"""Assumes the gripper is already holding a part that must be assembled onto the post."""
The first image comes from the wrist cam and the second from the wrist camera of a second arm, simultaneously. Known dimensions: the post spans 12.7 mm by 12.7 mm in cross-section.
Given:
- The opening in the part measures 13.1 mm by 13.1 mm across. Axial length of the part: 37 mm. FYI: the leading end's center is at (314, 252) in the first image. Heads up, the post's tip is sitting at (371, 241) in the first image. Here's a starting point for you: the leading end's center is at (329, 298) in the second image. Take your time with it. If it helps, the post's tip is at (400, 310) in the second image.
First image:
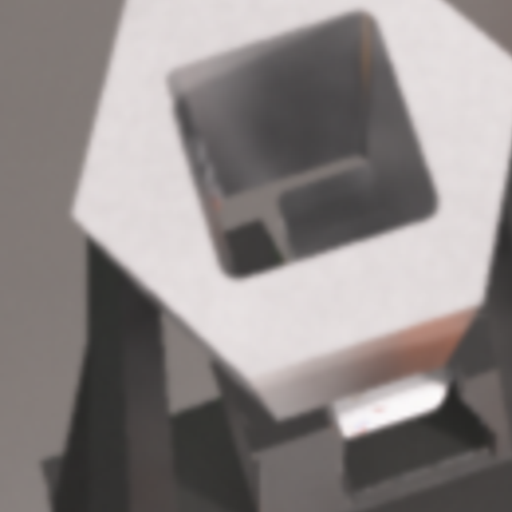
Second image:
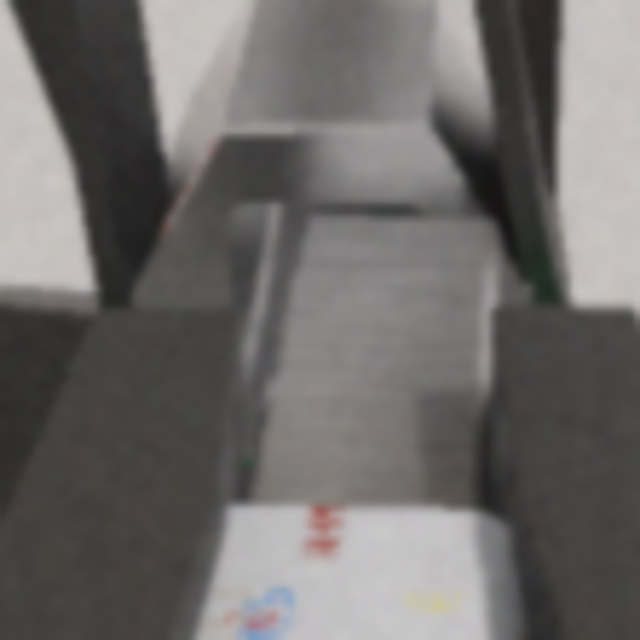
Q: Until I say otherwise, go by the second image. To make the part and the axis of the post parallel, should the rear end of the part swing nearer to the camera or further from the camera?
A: Further
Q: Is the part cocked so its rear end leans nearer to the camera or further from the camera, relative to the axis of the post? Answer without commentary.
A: Nearer
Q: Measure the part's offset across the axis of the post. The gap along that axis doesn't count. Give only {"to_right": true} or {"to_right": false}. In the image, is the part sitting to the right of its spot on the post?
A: {"to_right": false}
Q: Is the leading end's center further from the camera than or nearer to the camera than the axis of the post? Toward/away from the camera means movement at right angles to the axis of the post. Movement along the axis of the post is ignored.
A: Further
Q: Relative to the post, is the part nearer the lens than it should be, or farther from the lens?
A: Farther
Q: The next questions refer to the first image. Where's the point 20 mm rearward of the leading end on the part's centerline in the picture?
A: (307, 202)
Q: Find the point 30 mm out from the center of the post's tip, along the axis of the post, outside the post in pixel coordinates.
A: (377, 140)
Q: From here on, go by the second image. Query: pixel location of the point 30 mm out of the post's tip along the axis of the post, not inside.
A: (419, 157)
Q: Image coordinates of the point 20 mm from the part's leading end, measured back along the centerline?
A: (346, 184)
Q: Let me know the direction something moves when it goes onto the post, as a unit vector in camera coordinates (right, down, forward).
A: [-0.08, 0.19, -0.98]
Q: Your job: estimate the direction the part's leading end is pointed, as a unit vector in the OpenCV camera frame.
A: [-0.06, 0.22, -0.97]
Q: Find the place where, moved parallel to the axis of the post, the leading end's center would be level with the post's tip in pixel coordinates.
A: (327, 311)
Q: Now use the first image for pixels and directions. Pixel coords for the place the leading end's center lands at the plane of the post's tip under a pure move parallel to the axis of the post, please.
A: (315, 257)
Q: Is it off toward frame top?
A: No
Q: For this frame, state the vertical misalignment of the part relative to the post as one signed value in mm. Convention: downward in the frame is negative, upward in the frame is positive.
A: -1.4 mm
